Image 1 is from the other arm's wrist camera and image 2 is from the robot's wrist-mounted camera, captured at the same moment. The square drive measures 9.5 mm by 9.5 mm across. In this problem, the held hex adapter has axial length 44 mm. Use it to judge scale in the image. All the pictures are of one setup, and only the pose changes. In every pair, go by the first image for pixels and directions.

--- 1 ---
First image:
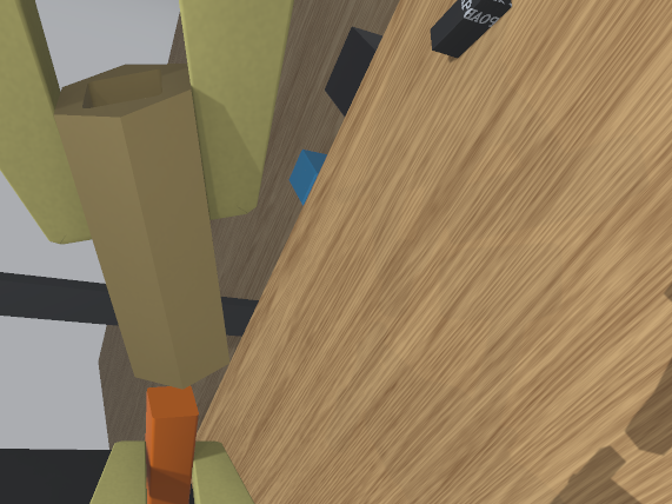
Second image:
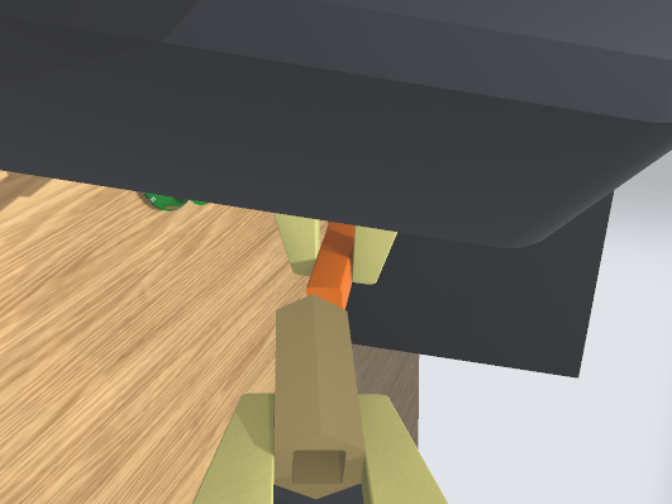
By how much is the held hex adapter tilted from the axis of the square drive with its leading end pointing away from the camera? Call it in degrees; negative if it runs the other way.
+4
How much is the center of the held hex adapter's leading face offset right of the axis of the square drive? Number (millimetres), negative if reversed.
+1.1
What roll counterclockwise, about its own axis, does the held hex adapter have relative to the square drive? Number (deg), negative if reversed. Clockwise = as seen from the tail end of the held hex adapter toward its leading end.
-8
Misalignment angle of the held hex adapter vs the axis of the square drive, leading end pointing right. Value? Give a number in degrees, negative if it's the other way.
+13

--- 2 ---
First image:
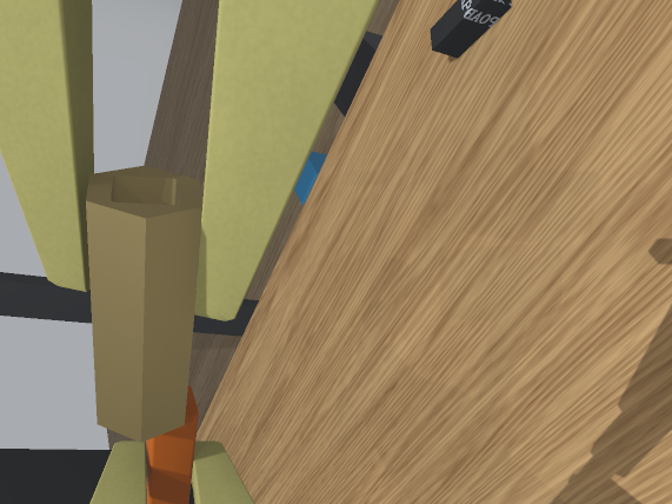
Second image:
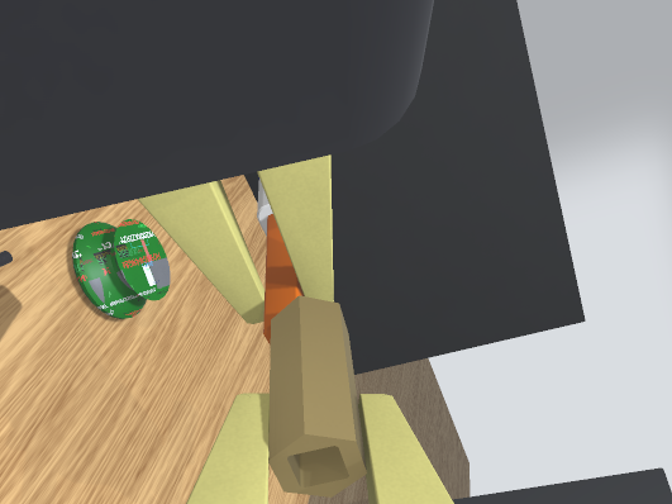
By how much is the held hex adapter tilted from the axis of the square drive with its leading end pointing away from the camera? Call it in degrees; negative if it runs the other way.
0
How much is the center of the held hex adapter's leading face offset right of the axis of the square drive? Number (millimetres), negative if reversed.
-6.3
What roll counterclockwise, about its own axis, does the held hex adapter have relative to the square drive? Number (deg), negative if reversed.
-7
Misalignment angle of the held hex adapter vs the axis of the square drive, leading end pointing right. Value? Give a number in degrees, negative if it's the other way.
0

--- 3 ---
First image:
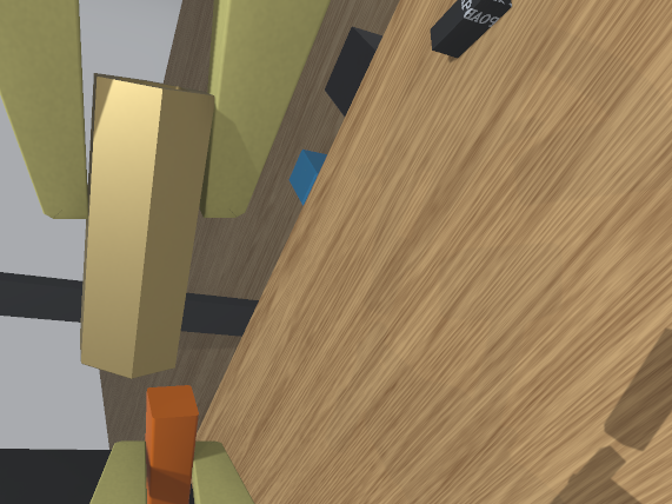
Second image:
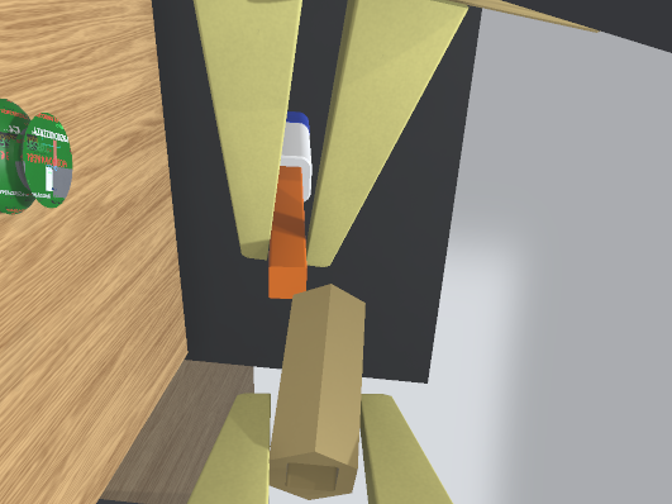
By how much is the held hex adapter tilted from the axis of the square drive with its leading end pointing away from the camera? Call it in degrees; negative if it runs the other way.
-11
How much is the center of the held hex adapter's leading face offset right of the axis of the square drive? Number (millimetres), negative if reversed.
-9.3
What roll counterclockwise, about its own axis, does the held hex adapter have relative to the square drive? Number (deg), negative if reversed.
-1
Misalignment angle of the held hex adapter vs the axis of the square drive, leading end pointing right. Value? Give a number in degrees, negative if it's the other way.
-5
